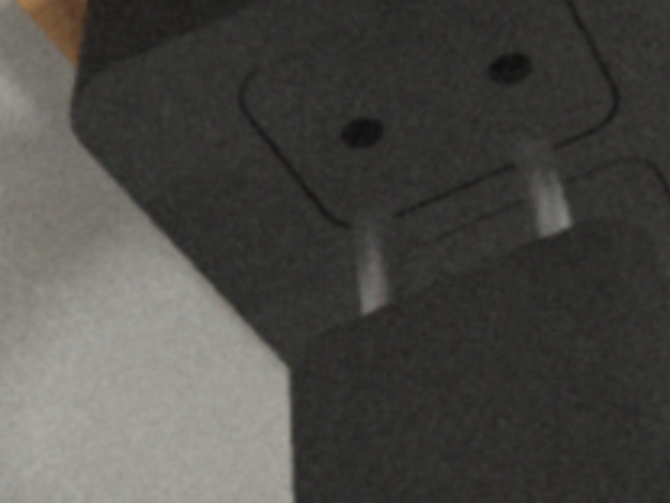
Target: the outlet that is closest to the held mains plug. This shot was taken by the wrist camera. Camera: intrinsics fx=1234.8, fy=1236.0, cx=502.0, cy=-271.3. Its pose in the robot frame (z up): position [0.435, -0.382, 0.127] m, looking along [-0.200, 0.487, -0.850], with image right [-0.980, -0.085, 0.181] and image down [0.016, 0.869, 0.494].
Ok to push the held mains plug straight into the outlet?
Yes. It's lined up and straight, so push it straight in.

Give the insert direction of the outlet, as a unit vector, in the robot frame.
[0.00, 0.00, -1.00]

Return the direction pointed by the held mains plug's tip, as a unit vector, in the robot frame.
[0.00, 0.00, -1.00]

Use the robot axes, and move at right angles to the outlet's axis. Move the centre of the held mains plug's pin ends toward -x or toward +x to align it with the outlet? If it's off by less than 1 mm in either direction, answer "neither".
neither
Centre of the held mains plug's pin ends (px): [452, 182]
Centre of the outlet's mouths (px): [436, 101]
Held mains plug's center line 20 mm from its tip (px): [482, 353]
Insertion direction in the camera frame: [-0.18, -0.49, 0.85]
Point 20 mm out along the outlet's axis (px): [462, 246]
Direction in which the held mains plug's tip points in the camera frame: [-0.18, -0.50, 0.85]

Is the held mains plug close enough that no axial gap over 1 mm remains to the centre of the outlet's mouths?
No
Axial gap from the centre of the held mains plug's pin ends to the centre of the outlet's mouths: 11.9 mm
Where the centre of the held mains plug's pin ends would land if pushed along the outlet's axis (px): [437, 101]
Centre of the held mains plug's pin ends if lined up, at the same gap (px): [451, 183]
